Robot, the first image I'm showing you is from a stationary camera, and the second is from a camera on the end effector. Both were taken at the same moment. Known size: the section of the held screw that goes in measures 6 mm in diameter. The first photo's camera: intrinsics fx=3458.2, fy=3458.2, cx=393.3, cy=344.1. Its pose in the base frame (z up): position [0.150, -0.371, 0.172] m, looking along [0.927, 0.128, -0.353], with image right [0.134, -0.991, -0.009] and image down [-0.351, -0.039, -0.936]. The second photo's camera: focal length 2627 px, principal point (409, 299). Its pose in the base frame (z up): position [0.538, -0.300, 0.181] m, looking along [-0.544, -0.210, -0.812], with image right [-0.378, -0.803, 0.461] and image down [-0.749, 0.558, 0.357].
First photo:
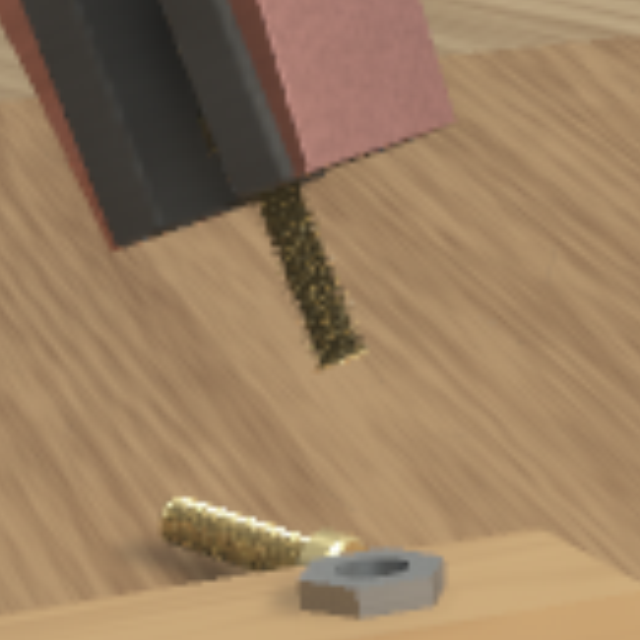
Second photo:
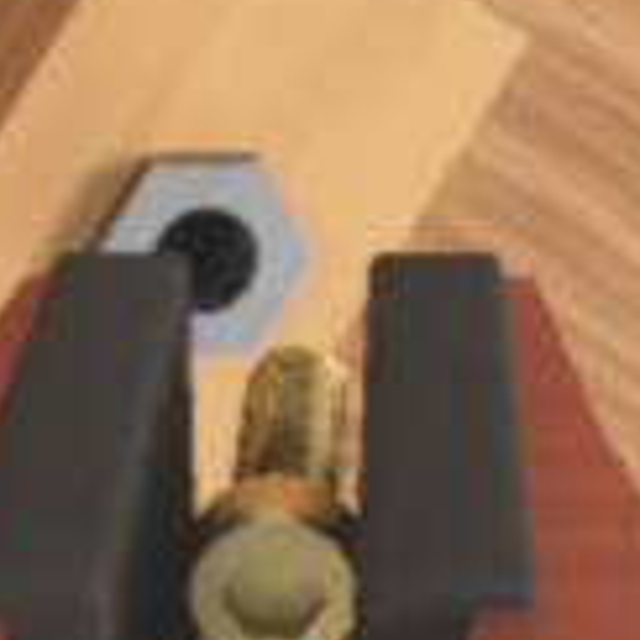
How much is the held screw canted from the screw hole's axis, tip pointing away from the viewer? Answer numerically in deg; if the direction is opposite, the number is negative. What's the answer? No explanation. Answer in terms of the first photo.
-10
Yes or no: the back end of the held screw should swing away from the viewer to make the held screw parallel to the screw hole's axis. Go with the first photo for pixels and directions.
No
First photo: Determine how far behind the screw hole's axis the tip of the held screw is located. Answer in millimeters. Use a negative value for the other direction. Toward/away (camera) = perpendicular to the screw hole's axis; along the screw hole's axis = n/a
-1.5
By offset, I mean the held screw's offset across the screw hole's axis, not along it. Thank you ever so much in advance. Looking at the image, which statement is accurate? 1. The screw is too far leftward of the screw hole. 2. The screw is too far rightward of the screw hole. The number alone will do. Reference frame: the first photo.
1
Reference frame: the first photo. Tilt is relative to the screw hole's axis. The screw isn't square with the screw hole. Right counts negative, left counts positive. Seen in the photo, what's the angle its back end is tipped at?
17°
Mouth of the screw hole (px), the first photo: (371, 567)
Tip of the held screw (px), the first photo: (342, 362)
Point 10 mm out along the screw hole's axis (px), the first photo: (363, 467)
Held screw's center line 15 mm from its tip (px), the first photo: (286, 214)
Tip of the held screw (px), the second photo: (296, 389)
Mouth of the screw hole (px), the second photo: (204, 261)
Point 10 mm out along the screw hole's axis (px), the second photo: (247, 305)
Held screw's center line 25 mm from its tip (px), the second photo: (276, 578)
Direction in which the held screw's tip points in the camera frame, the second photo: [0.00, -0.34, 0.94]
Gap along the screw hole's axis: 20.7 mm
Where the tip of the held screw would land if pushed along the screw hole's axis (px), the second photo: (204, 290)
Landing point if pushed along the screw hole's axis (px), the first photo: (358, 572)
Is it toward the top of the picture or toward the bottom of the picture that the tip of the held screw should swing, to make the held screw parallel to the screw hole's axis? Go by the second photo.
Down
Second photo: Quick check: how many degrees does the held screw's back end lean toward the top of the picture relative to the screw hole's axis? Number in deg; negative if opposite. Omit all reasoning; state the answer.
-3
